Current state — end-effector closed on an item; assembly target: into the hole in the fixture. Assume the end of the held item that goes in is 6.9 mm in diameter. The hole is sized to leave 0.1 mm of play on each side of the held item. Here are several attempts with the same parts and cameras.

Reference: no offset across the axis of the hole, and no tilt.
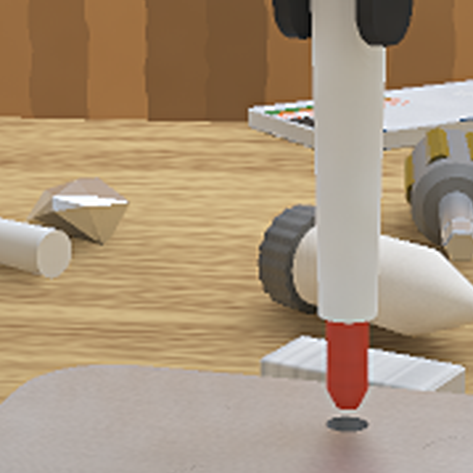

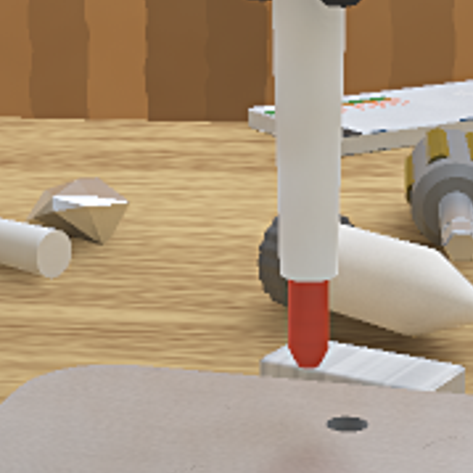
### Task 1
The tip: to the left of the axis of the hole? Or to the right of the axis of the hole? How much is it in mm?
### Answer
left, 6.5 mm
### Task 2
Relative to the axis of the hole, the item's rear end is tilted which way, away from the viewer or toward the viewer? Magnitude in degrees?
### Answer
0 degrees
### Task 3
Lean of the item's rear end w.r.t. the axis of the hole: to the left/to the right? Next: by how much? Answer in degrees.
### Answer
0 degrees

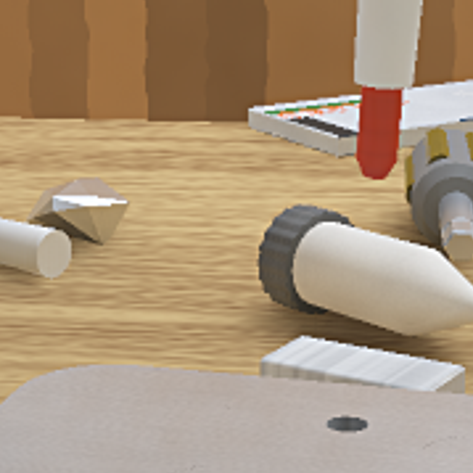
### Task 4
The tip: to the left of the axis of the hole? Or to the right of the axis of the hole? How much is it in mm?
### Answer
right, 4.3 mm
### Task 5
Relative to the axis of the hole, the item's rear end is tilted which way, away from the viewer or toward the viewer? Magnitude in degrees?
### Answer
toward, 2 degrees
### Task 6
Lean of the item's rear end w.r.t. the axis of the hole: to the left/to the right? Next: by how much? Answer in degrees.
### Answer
right, 4 degrees

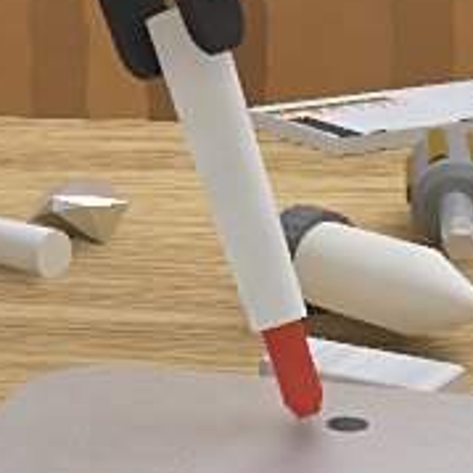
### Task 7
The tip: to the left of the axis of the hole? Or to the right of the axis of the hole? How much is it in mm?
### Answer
left, 6.4 mm
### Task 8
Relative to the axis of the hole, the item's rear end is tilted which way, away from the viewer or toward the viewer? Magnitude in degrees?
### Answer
away, 13 degrees
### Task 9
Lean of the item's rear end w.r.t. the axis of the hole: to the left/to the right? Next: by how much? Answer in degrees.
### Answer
left, 18 degrees

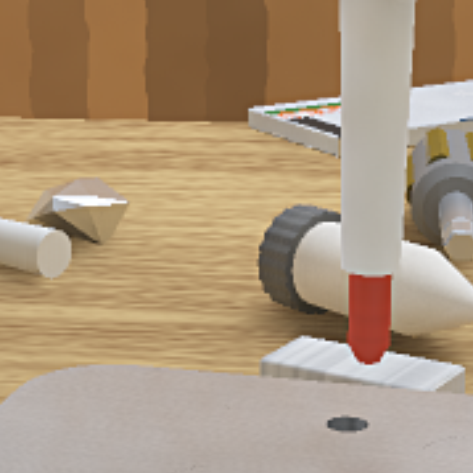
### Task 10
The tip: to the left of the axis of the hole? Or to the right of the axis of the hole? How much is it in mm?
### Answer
right, 3.4 mm
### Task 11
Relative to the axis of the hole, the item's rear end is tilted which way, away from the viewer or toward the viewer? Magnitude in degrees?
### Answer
toward, 1 degree
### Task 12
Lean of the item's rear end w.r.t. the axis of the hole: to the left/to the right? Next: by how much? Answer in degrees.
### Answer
right, 1 degree

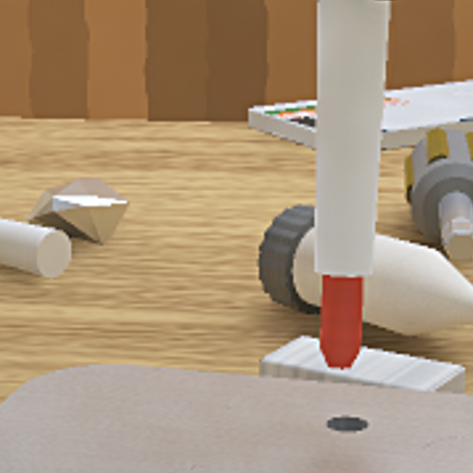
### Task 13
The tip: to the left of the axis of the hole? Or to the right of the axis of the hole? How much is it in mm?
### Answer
left, 1.3 mm
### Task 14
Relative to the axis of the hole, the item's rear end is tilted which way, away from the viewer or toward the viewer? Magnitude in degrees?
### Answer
away, 7 degrees
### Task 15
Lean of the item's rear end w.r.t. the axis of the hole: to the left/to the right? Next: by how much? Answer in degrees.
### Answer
right, 2 degrees

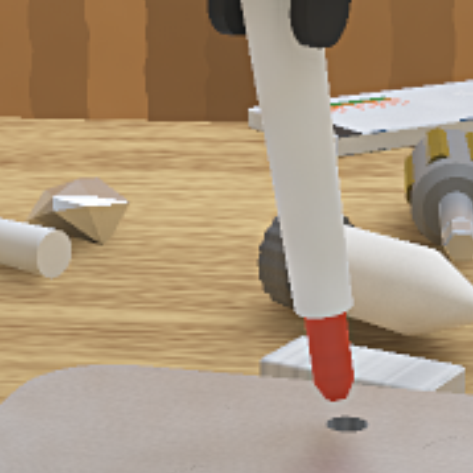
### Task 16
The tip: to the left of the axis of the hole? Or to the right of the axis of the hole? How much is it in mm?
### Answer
left, 1.8 mm
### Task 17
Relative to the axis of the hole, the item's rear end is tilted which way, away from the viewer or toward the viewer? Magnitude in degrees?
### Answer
toward, 4 degrees
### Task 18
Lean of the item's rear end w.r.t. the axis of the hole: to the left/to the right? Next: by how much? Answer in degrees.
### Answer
left, 8 degrees

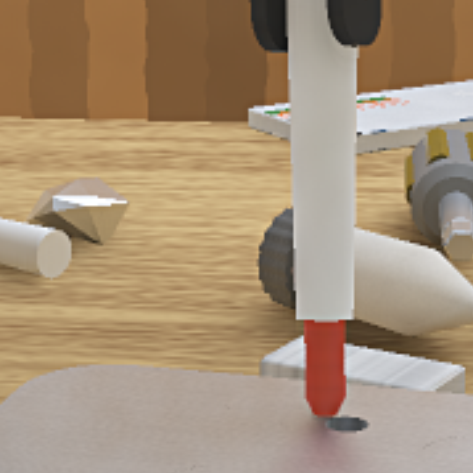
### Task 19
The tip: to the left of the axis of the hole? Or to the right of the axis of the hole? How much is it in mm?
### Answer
left, 3.7 mm
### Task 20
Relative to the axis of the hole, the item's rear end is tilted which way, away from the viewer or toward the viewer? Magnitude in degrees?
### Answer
away, 16 degrees
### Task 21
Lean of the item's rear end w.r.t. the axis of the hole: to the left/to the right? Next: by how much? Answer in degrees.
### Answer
left, 1 degree
